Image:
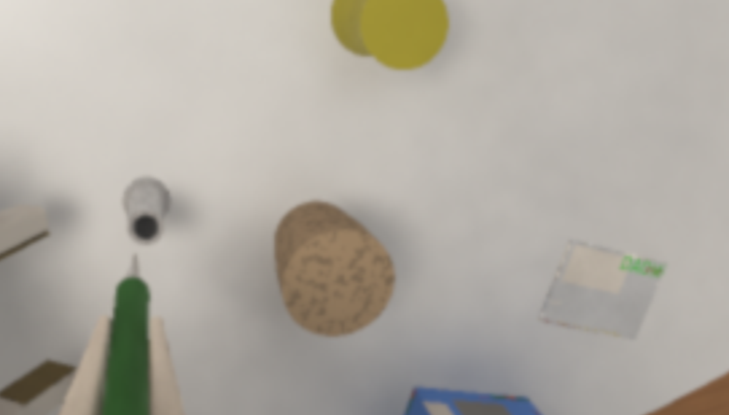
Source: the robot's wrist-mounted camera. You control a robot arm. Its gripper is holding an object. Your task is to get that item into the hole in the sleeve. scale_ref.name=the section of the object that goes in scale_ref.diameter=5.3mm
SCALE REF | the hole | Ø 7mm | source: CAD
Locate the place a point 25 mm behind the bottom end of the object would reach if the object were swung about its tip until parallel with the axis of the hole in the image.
[132, 296]
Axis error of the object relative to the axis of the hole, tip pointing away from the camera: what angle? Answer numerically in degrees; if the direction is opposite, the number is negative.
0
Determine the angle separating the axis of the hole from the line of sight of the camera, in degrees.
19 degrees
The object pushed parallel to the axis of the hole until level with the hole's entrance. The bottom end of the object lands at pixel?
[135, 235]
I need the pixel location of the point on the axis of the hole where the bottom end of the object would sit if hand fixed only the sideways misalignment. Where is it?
[145, 247]
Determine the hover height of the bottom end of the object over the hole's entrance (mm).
15.1 mm
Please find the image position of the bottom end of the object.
[134, 255]
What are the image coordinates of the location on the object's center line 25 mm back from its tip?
[132, 296]
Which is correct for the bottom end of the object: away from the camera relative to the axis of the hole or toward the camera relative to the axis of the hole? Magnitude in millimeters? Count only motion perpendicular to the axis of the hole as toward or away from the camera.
Away, 2.4 mm
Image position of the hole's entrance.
[145, 227]
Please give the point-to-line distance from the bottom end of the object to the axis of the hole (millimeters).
3.5 mm
